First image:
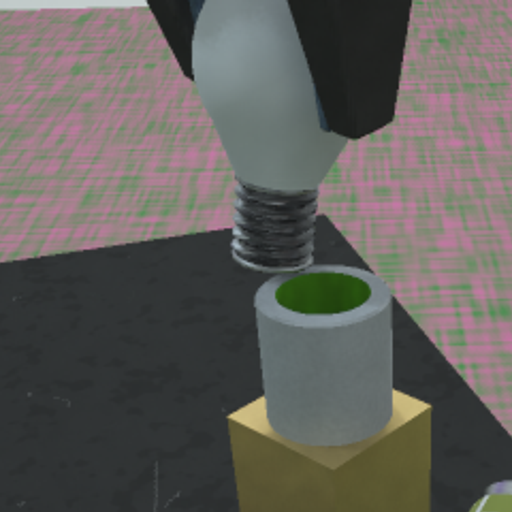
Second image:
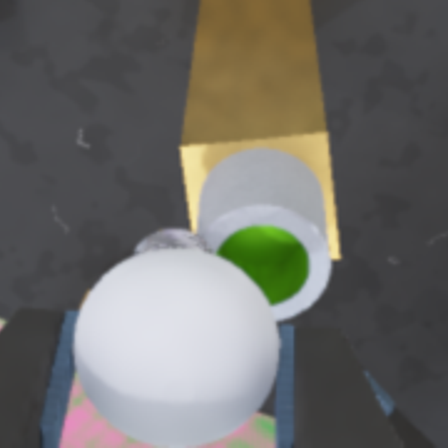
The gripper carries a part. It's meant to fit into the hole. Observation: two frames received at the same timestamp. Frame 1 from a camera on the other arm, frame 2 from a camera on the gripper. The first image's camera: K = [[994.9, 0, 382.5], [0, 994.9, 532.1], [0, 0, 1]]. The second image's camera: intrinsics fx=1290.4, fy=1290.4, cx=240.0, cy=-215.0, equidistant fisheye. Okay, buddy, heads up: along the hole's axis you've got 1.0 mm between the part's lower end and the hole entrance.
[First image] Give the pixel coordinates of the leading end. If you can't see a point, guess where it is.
(271, 259)
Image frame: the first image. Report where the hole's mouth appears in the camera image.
(323, 292)
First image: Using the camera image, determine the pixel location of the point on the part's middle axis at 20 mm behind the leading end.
(282, 114)
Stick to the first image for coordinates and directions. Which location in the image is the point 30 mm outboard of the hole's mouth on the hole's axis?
(309, 59)
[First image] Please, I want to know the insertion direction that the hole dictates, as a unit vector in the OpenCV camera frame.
[0.02, 0.78, 0.63]
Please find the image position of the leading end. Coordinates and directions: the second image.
(173, 266)
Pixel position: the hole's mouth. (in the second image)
(261, 266)
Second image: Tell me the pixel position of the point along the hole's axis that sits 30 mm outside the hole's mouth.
(262, 390)
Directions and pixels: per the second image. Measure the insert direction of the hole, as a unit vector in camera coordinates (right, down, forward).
[0.01, -0.15, 0.99]
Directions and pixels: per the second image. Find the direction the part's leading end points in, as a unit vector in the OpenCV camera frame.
[-0.06, -0.01, 1.00]
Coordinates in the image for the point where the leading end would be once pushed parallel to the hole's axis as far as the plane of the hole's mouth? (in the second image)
(174, 263)
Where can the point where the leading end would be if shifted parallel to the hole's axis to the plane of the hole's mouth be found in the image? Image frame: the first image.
(272, 265)
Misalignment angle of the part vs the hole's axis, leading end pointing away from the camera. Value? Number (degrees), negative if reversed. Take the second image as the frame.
8
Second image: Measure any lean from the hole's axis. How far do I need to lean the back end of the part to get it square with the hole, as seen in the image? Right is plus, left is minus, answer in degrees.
-4°
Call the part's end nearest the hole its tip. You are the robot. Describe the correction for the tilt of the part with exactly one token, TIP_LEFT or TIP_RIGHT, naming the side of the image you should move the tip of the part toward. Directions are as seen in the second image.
TIP_RIGHT
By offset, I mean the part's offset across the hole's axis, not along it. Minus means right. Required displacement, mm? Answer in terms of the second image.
-12 mm
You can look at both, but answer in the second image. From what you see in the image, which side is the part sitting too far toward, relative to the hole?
The left
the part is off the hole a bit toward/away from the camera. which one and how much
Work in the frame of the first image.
away, 10 mm
